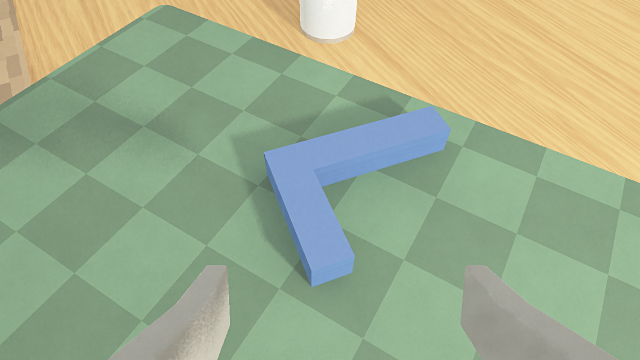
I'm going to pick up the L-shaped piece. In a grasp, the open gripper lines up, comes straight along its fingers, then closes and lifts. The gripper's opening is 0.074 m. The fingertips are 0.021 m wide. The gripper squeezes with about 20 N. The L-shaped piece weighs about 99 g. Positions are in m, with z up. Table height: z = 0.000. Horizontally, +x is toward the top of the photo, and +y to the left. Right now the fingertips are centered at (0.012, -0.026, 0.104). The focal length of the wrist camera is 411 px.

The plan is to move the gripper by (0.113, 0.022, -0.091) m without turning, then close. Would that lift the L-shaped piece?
Yes.

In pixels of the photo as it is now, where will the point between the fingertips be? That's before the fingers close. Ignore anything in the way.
(297, 184)

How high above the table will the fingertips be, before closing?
0.012 m

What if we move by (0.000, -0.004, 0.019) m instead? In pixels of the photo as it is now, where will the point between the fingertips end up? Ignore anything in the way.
(364, 269)

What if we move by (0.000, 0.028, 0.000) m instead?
(257, 296)

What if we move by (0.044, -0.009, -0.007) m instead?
(362, 195)
